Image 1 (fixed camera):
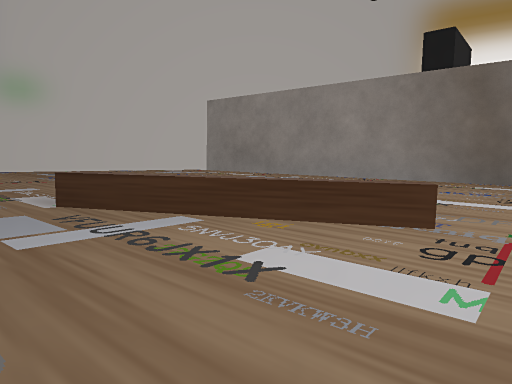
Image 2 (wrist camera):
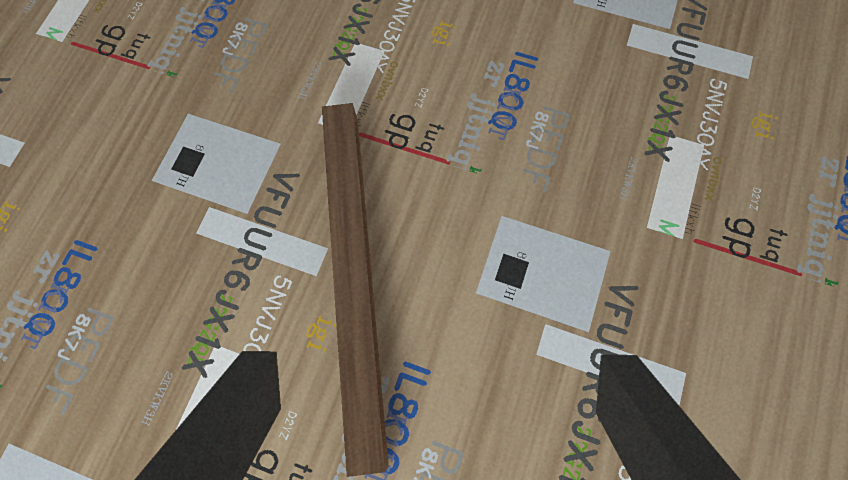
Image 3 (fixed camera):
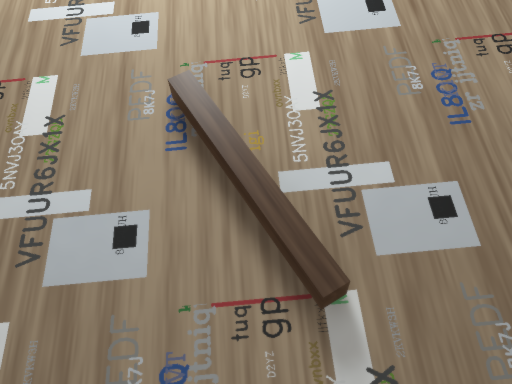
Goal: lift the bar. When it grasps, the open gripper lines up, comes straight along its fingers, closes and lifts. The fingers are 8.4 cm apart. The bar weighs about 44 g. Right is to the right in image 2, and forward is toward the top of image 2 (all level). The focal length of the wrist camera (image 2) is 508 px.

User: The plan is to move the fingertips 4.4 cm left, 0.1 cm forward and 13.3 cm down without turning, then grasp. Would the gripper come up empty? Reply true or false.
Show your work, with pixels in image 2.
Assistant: Open fingertips: [273, 381] and [434, 383]
Their height above the table: 1.1 cm
Way in: clear.
The fingers overlap it by 1.6 cm from their tips.
Width at the pads: 2.0 cm
Once gripped, the pads press on it head-on.
Weight: about 44 g
Center of mass: [352, 274]
The pads can hold that.
Answer: false

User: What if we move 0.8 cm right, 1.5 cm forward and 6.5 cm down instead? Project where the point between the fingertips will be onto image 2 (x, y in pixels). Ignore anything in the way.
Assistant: [455, 342]

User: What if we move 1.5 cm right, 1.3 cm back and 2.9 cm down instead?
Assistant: [484, 424]

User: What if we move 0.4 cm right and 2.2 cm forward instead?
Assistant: [452, 297]

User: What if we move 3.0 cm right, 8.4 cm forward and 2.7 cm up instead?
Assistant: [547, 45]

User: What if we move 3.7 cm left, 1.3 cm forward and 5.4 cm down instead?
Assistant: [338, 346]

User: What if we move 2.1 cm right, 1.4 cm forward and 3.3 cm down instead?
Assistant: [498, 337]

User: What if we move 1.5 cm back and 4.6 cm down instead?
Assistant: [437, 425]
